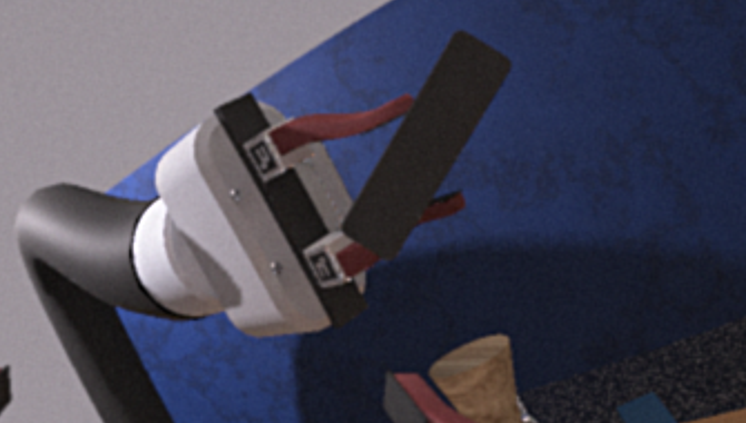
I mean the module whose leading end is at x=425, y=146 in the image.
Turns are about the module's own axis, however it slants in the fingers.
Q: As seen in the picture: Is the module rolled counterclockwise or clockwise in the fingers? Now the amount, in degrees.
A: counterclockwise, 31.8°

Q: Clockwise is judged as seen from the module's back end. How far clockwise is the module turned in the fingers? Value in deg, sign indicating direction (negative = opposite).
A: 31.8
